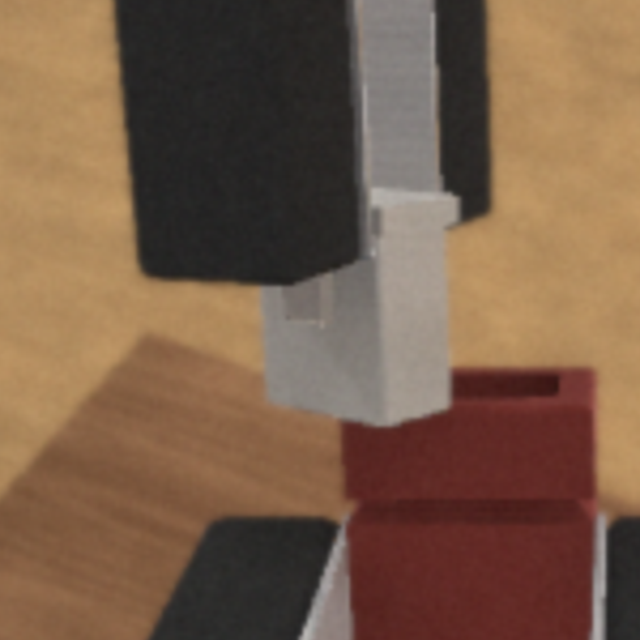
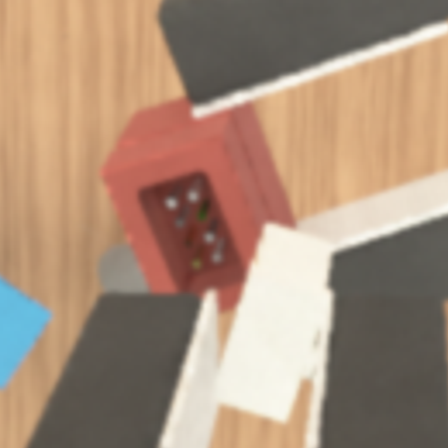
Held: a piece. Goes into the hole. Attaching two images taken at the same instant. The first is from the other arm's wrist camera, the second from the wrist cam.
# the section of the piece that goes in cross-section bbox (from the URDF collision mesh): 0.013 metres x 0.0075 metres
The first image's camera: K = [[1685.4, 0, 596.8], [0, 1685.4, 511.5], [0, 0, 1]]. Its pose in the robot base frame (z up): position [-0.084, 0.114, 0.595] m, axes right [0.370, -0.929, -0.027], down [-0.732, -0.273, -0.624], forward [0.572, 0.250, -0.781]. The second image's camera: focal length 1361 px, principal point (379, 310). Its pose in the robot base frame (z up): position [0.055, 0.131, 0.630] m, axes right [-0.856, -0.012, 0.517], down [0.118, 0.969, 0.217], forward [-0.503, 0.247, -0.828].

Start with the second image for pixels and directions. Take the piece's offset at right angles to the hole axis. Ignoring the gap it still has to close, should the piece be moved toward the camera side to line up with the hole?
Yes

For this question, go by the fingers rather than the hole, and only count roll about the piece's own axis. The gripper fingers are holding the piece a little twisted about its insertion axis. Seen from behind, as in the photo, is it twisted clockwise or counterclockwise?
Clockwise

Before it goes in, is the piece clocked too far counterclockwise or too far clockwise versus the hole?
clockwise

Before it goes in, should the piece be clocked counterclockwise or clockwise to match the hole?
counterclockwise
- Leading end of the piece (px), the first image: (358, 406)
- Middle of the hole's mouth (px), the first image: (473, 385)
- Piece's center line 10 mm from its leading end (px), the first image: (352, 275)
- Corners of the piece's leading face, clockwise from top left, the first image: (262, 403), (333, 385), (455, 409), (385, 429)
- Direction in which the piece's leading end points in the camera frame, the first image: [0.00, 0.95, 0.30]
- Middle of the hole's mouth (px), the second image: (192, 236)
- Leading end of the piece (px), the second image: (282, 284)
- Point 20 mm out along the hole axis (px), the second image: (164, 315)
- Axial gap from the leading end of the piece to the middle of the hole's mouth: 0.2 mm
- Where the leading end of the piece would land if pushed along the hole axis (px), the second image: (282, 283)
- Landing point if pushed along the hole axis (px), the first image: (358, 409)
